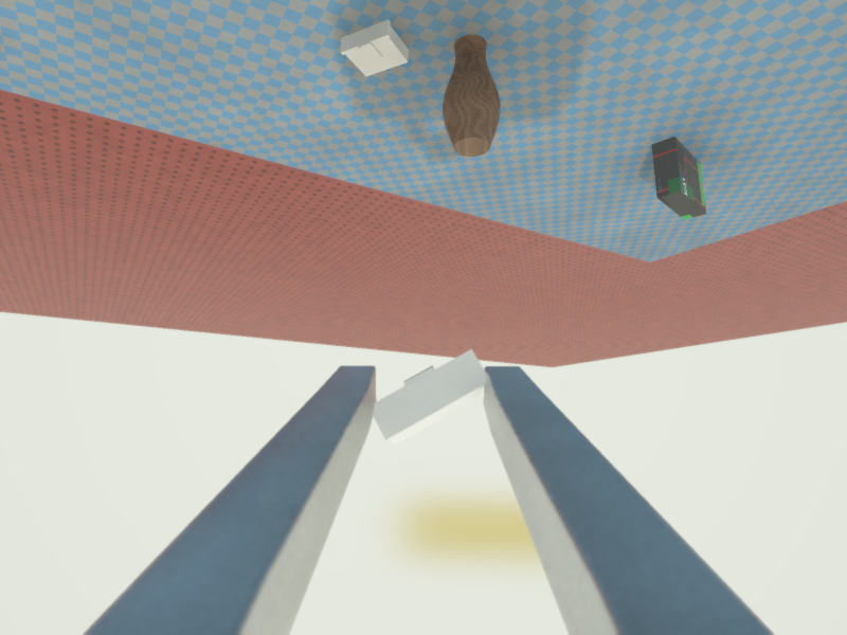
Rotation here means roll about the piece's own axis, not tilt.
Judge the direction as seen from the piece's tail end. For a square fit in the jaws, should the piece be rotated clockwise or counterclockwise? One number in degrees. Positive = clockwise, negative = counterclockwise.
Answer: 29.6
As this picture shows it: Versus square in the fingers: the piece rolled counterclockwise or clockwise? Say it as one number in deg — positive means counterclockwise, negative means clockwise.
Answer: 29.6
